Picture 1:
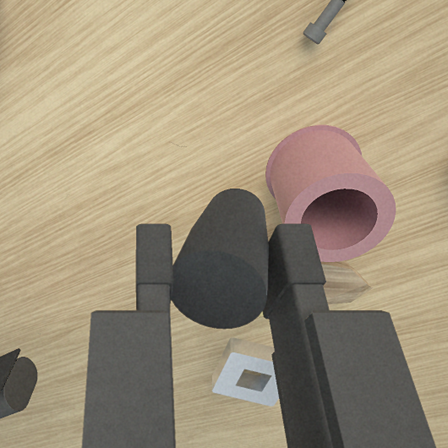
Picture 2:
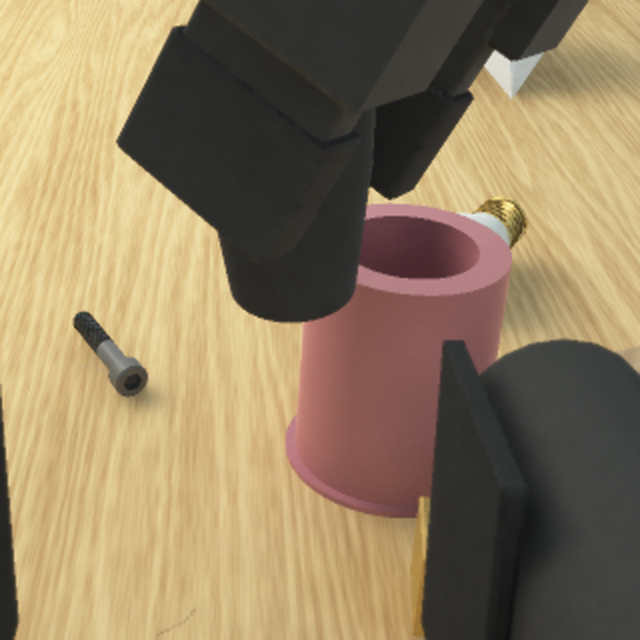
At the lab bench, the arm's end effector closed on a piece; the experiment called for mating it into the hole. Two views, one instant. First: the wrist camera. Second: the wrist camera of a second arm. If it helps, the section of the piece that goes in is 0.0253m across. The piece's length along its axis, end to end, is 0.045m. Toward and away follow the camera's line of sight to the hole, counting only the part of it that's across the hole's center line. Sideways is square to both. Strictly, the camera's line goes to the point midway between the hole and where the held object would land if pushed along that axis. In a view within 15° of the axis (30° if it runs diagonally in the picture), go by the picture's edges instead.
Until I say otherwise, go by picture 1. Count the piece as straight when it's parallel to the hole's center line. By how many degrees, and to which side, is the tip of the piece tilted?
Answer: 8.6° to the right

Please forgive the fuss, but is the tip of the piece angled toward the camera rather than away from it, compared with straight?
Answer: No

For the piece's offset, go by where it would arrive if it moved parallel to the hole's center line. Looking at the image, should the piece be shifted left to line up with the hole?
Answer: No

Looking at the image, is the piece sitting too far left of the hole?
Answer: Yes

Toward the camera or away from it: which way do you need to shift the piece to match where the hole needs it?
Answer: Away

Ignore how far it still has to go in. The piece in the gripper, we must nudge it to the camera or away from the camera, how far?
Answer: Away from the camera, 20.2 mm.
